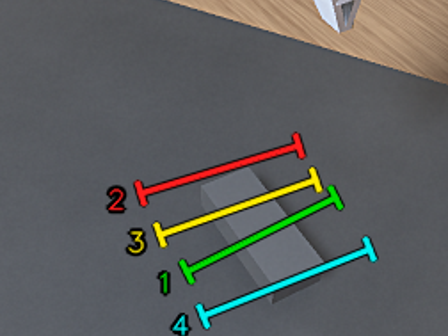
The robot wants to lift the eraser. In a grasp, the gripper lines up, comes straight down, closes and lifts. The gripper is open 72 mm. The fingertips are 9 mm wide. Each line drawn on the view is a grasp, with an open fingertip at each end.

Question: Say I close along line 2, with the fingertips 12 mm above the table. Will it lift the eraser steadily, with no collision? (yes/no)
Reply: no
